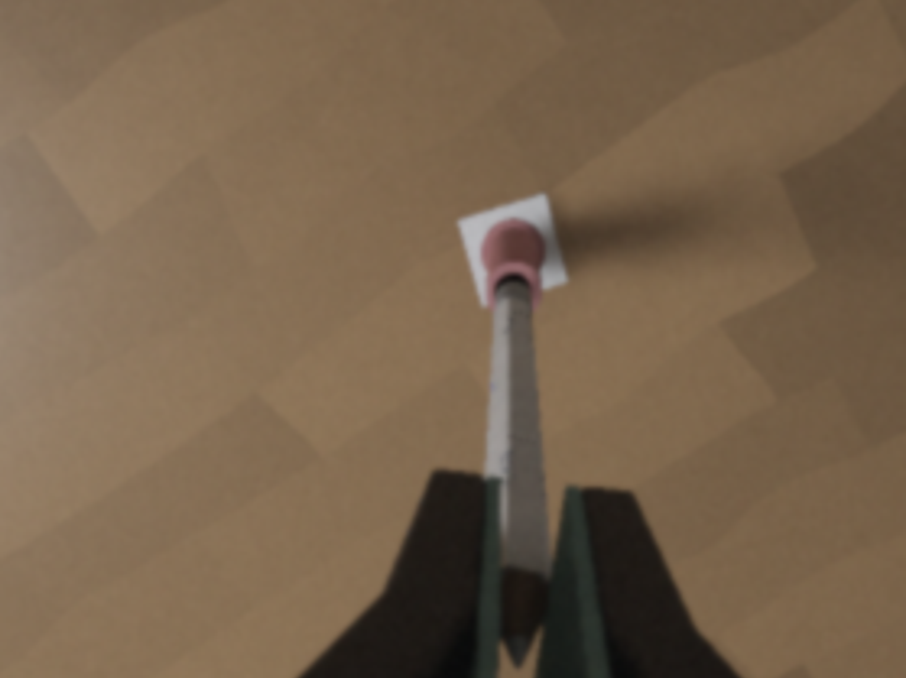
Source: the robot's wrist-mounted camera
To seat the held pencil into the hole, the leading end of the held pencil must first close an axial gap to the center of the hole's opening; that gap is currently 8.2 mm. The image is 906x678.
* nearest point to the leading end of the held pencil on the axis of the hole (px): (513, 300)
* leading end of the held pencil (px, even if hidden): (513, 299)
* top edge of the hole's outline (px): (514, 272)
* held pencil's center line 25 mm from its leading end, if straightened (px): (513, 329)
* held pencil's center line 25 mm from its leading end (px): (513, 329)
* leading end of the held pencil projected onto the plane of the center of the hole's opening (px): (513, 290)
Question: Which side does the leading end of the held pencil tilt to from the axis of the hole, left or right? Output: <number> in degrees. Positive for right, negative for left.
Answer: 0
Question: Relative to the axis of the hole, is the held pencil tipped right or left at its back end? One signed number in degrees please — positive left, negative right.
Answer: 0
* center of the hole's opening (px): (513, 291)
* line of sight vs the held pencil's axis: 12 deg
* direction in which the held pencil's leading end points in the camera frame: [0.06, -0.43, 0.90]
